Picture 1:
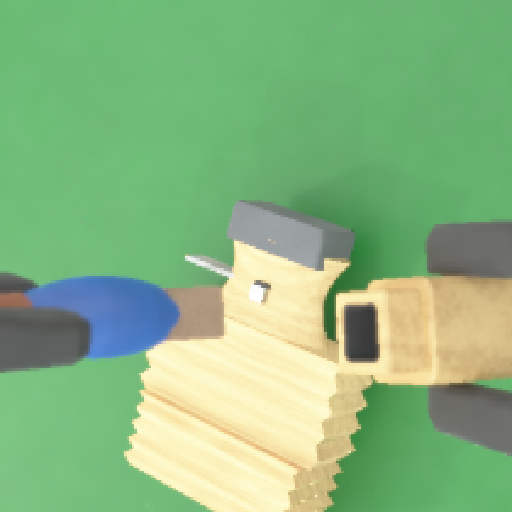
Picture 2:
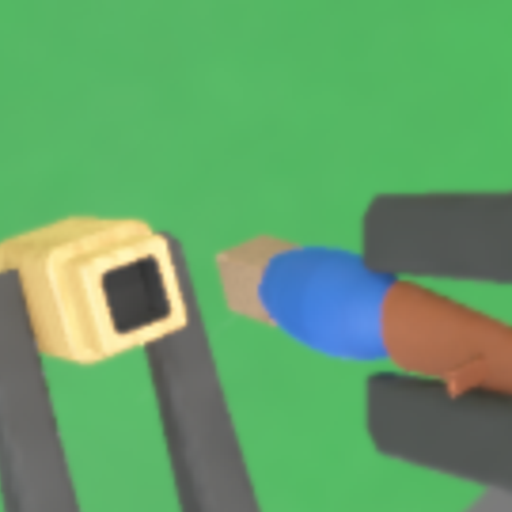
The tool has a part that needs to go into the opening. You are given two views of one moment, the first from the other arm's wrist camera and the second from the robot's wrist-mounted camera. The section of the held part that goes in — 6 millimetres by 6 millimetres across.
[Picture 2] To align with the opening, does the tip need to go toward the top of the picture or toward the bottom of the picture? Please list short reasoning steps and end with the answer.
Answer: Tip at (246, 271), opening at (136, 295)
Gap along the axis ≈ 20.2 mm
Pushed straight in, it lands at (154, 262)
Its miss has a component of 34.3 px toward the top of the picture
Scale that way ≈ 9.16 px/mm
Offset = 34.3 / 9.16 = 3.7 mm
=> down

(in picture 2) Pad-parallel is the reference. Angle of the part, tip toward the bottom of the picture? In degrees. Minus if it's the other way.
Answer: -8

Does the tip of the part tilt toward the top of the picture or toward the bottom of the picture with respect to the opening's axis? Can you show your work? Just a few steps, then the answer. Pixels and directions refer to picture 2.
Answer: Tip at (246, 271)
30 mm back along its center line: (442, 337)
If it were straight, that would be at (429, 290)
The difference has a component of 45.2 px toward the bottom of the picture
At about 12.21 px/mm, that's 45.2 / 12.21 = 3.7 mm
Its back end leans asin(3.7 / 30) = 7° that way, so its tip points toward the top of the picture
=> up

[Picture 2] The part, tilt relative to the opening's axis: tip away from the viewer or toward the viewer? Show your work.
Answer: Tip at (246, 271)
30 mm back along its center line: (442, 337)
If it were straight, that would be at (429, 290)
The difference has a component of 19.9 px away from the viewer
At about 10.12 px/mm, that's 19.9 / 10.12 = 2.0 mm
Its back end leans asin(2.0 / 30) = 4° that way, so its tip points toward the viewer
=> toward

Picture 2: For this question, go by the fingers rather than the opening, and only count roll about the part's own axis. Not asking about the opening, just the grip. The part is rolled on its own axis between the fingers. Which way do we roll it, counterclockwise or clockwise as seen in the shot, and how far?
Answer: Clockwise, 19°

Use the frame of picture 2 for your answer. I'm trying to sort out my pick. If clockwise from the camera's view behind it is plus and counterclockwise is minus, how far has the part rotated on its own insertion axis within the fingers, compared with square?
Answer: -19°

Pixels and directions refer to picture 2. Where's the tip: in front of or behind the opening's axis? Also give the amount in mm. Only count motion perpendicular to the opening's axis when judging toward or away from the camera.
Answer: 1.7 mm behind

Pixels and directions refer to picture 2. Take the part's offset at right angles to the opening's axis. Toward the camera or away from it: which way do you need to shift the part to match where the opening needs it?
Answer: Toward
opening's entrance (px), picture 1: (360, 333)
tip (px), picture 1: (209, 313)
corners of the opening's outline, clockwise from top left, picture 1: (343, 306), (375, 305), (378, 360), (346, 360)
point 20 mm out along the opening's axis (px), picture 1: (223, 340)
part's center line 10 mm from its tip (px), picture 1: (139, 315)
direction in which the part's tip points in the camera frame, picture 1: [0.79, 0.05, 0.62]
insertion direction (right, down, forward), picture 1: [0.86, 0.02, 0.50]
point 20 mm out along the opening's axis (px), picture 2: (225, 307)
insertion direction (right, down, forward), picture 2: [-0.38, 0.05, 0.92]
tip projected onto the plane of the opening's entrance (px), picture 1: (346, 308)
